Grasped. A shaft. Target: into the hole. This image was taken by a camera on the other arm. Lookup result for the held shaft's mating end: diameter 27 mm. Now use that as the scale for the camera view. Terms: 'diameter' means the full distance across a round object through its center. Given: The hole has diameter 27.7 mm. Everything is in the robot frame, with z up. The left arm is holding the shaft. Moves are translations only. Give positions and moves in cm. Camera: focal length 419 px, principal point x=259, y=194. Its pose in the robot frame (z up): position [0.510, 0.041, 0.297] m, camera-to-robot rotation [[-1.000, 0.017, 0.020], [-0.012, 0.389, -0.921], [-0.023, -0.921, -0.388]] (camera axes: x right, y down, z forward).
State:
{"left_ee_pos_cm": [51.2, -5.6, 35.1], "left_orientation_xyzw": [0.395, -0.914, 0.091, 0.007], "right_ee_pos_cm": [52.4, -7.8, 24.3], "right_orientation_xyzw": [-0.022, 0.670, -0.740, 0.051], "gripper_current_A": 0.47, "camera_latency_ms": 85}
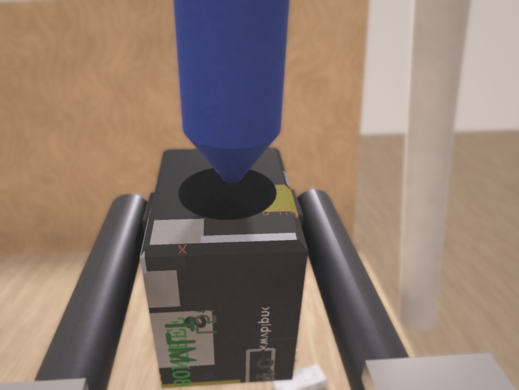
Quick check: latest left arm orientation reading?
[0.395, -0.914, 0.091, 0.007]
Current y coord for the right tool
-7.8
